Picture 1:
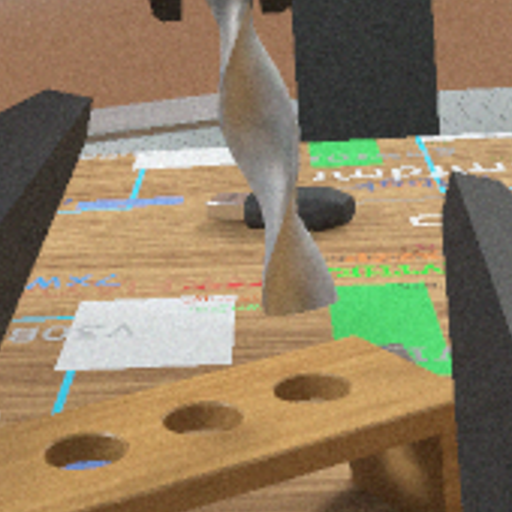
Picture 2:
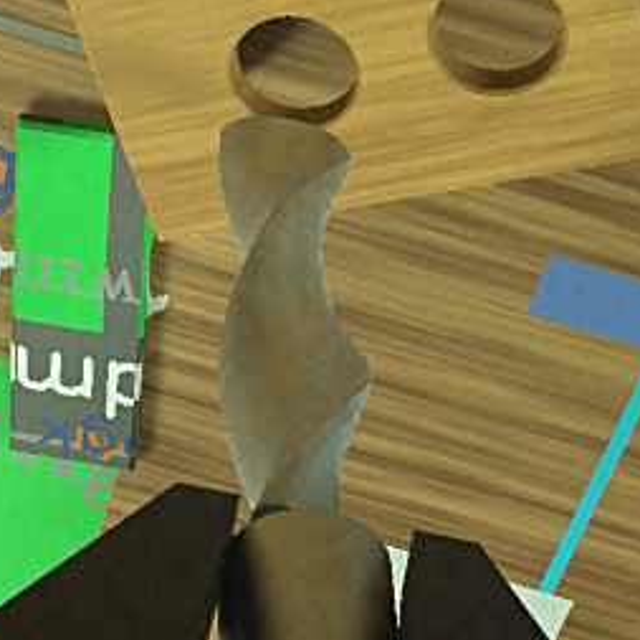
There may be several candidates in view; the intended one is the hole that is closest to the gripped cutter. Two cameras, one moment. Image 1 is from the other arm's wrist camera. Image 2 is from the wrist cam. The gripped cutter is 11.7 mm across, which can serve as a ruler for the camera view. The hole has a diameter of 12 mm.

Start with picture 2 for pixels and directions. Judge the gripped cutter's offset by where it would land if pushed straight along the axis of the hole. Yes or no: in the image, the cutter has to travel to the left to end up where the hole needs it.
Yes

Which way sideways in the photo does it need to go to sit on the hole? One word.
left

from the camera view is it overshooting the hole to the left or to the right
to the right

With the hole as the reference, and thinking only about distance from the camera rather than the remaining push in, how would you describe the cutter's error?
Closer to the camera than the target

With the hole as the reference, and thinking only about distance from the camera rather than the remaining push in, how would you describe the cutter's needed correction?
Further from the camera

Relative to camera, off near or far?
Near

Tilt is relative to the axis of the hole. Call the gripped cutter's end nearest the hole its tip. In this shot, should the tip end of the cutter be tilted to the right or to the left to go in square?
It should be tilted to the right.

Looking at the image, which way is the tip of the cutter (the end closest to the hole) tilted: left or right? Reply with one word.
left

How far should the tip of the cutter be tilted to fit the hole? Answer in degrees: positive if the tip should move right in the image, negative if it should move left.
+9°
